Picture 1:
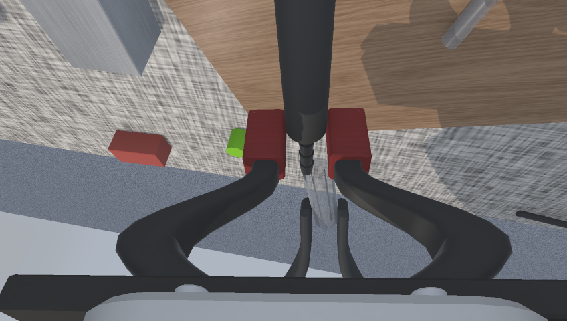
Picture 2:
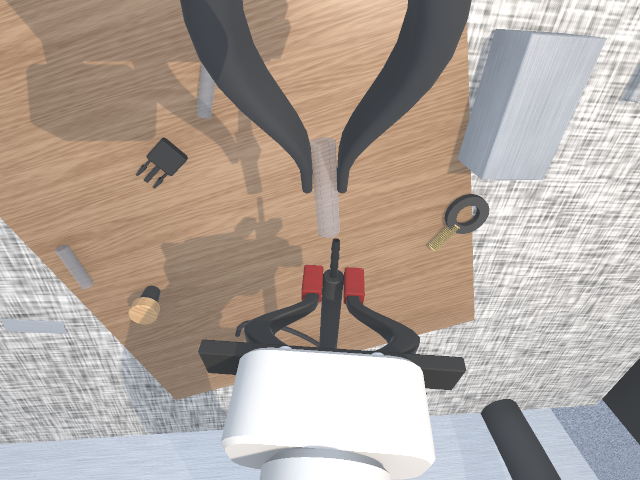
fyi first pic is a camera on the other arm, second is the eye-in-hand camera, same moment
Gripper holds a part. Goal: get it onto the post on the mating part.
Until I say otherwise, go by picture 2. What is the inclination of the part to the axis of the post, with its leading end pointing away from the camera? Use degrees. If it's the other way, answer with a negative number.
-2

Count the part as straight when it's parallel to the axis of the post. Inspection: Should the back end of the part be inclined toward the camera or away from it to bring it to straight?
The back end should be inclined 2° toward the camera.

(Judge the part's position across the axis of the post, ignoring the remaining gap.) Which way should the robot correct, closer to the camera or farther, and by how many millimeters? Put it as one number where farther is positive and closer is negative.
-1.6 mm

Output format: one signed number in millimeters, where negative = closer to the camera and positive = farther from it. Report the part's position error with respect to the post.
1.6

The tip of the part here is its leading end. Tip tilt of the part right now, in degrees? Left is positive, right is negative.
-6°

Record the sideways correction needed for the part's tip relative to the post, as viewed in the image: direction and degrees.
Left, 6°

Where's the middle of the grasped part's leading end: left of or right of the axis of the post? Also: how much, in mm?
3.6 mm left

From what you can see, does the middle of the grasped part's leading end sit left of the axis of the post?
Yes
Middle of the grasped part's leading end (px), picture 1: [317, 171]
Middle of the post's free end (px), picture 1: [306, 170]
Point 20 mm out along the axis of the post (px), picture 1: [306, 198]
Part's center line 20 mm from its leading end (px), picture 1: [322, 196]
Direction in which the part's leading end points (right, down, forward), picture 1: [-0.16, -0.49, -0.86]
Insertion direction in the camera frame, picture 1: [-0.06, -0.52, -0.85]
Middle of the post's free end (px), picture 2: [336, 240]
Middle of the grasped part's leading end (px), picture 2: [328, 232]
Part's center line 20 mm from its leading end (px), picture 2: [326, 192]
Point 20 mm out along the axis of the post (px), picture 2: [339, 203]
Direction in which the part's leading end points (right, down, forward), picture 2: [0.08, 0.81, 0.58]
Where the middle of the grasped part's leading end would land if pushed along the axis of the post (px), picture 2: [328, 237]
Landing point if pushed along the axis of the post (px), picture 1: [318, 165]

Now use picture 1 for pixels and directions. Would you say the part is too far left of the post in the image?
No

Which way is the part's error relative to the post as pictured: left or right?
Right
